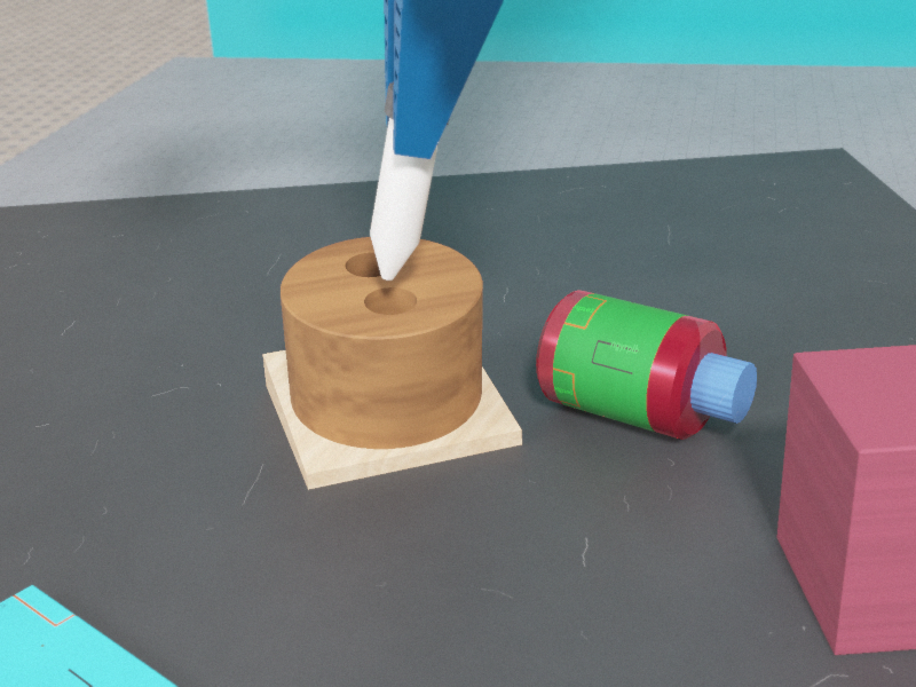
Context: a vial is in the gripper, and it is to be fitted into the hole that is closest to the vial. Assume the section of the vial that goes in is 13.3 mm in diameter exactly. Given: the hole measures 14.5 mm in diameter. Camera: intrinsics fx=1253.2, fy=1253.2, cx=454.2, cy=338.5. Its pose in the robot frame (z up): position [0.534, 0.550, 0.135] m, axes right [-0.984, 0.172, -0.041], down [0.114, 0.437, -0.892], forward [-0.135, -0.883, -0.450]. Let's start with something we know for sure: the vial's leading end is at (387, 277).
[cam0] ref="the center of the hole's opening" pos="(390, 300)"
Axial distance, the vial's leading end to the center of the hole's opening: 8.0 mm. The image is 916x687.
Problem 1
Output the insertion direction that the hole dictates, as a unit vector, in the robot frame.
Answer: [0.02, -0.11, -0.99]

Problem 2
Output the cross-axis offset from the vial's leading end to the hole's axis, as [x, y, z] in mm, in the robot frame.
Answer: [-0.6, -0.8, 0.1]

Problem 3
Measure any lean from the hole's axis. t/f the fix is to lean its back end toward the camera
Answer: true

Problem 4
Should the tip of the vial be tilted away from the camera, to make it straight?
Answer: Yes

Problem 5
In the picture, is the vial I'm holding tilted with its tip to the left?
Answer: Yes

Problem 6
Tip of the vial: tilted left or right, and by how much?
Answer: Left by 11°

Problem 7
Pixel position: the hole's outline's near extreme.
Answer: (391, 314)

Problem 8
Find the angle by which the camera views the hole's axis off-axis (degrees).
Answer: 59°

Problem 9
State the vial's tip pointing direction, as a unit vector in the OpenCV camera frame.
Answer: [-0.18, 0.87, 0.46]

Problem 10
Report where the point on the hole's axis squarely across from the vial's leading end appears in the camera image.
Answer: (389, 275)

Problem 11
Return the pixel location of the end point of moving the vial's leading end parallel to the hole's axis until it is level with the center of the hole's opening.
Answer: (388, 302)
